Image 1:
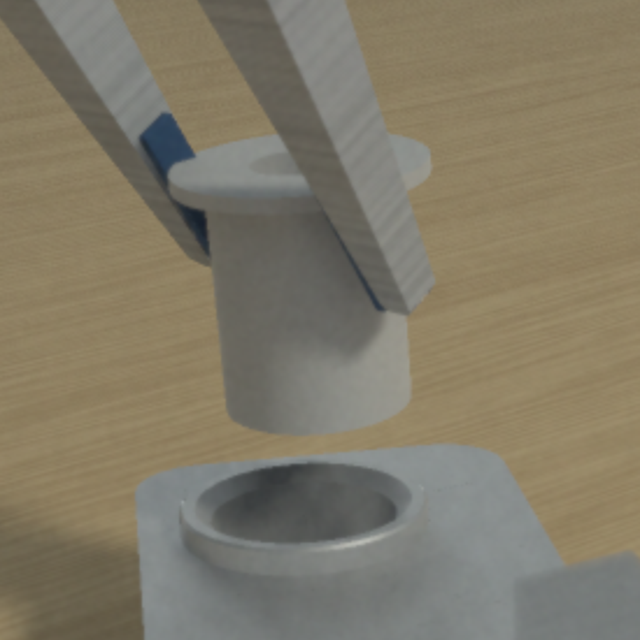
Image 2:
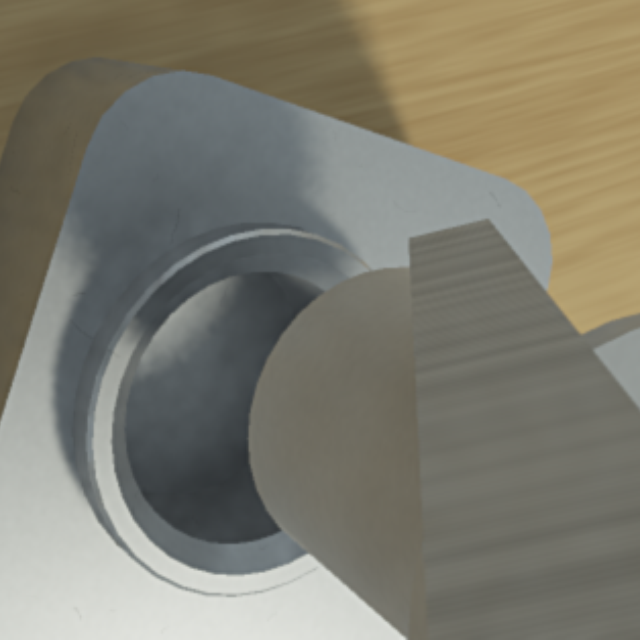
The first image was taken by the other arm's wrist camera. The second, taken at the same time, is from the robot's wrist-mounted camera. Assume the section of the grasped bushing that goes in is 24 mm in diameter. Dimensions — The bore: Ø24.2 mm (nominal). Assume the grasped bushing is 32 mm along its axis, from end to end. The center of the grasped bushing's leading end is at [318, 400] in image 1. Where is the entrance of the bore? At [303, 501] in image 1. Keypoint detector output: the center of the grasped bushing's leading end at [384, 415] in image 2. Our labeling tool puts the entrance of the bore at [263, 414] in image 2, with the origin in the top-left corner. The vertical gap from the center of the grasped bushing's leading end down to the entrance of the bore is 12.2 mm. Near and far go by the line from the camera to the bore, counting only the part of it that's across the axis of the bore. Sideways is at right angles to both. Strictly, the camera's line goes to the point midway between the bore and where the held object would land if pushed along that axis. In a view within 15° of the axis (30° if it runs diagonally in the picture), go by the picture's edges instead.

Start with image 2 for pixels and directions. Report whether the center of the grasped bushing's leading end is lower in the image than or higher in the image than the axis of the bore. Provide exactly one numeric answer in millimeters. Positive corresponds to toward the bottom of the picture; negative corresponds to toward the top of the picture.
-4.8

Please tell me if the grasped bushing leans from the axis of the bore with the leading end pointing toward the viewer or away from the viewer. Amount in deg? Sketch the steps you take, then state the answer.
If it were straight, the grasped bushing would be seen about 38° from end-on
It's seen about 37° from end-on
Its back end leans 38 - 37 = 1° toward the viewer, so its leading end points away from the viewer
Final answer: 1 deg away

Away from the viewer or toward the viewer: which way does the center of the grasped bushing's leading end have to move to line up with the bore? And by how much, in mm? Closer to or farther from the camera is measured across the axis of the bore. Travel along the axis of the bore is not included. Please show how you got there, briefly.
Image 2: leading end at [384, 415], bore at [263, 414]
Image 1: leading end at [318, 400], bore at [303, 501]
Let g be the gap along the axis, d the offset away from image 2's camera, and s the offset downward in image 2
s ≈ -4.8 mm
In image 2 it looks 8.3 mm out along the axis: 0.55 g + 0.83 d + 0.03 s = 8.3
In image 1 it looks 13.0 mm out along the axis: 0.93 g - 0.06 d - 0.36 s = 13.0
Solving: g = 12.3 mm, d = 2.1 mm
Final answer: 2.1 mm toward
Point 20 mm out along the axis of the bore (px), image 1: [294, 354]
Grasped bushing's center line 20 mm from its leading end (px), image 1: [306, 252]
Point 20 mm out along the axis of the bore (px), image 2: [393, 494]
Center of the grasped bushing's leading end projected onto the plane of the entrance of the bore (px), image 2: [307, 374]
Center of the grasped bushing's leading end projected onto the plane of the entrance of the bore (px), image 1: [323, 487]

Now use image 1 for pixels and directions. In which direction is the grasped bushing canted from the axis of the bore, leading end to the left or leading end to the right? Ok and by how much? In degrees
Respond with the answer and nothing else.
2 deg right

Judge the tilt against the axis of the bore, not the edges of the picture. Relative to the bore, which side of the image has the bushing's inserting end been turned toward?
Right
